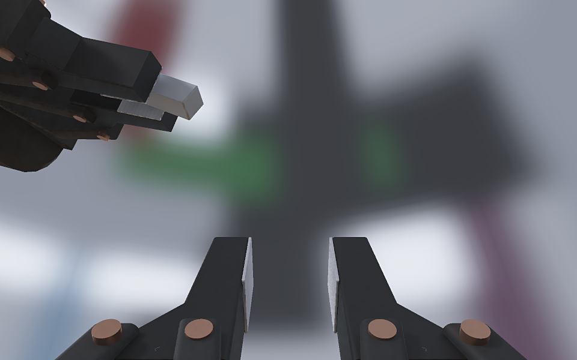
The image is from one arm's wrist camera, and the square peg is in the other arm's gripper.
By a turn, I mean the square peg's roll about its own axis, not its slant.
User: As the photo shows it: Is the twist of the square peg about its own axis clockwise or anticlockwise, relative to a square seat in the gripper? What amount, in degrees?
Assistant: Clockwise, 13.4°
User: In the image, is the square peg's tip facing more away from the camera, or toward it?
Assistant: Toward
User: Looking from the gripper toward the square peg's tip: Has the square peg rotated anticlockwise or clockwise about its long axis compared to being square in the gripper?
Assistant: Anticlockwise
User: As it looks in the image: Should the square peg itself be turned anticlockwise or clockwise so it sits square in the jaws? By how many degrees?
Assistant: Anticlockwise, 13.4°
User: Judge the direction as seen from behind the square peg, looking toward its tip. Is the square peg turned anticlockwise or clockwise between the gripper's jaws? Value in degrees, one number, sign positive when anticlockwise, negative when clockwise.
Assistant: 13.4
